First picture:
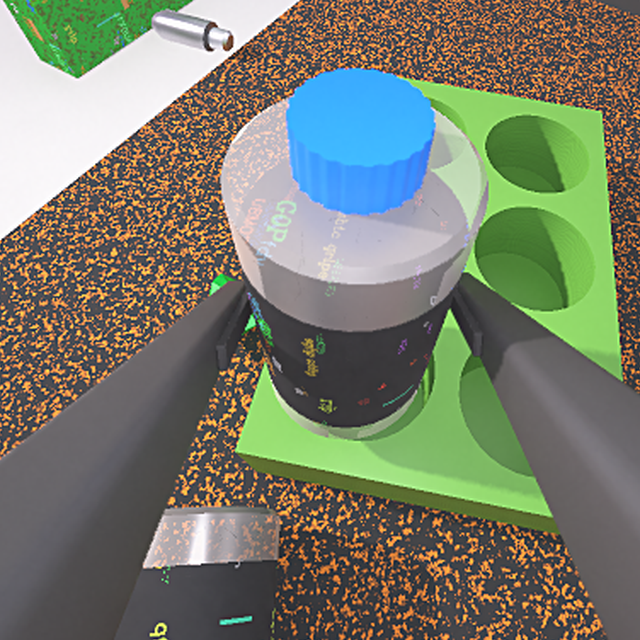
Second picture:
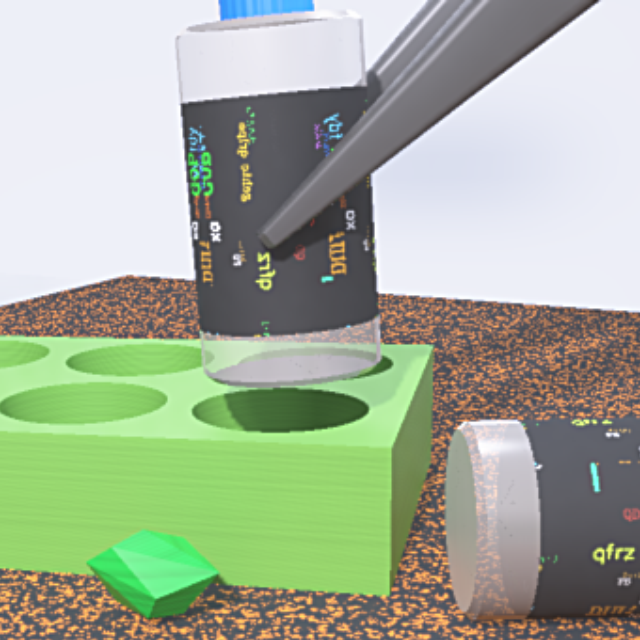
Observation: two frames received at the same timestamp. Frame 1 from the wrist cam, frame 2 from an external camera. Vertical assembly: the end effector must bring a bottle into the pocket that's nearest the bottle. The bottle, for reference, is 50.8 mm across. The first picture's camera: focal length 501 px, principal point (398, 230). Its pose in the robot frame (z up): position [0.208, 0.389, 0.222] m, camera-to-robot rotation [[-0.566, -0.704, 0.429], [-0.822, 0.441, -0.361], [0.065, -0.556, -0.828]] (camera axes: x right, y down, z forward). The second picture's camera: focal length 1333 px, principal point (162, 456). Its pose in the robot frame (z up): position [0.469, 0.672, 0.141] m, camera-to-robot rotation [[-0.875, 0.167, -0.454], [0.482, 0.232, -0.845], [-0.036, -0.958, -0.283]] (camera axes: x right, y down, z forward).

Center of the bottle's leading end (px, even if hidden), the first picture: (347, 362)
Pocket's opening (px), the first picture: (364, 365)
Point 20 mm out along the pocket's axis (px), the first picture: (364, 345)
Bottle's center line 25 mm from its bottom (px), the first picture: (349, 330)
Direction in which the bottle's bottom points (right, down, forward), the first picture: [-0.10, 0.60, 0.79]
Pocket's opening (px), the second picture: (280, 408)
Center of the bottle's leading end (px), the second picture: (291, 370)
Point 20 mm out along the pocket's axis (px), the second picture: (279, 342)
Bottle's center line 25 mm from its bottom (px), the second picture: (285, 283)
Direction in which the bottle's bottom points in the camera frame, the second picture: [0.09, 0.97, 0.24]
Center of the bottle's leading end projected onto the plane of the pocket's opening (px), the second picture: (292, 413)
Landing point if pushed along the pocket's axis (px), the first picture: (348, 374)
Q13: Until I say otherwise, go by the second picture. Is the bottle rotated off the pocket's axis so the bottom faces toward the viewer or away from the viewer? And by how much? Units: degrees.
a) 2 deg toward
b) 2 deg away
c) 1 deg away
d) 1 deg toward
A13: a
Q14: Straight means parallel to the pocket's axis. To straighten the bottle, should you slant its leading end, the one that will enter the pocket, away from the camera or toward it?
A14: away
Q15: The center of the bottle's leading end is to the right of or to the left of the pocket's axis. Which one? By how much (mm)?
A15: 3.6 mm right
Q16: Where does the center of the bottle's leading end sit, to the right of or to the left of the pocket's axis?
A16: Right
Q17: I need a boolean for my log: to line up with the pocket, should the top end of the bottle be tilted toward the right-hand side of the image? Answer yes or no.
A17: yes
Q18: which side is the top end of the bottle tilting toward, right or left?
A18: left
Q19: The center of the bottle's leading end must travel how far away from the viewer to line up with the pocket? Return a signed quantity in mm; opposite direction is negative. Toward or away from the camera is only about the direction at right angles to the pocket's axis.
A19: +5.7
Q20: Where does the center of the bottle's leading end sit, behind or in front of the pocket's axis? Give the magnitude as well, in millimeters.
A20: 5.7 mm in front
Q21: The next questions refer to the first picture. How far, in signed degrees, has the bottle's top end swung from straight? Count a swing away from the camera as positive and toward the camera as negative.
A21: +3°
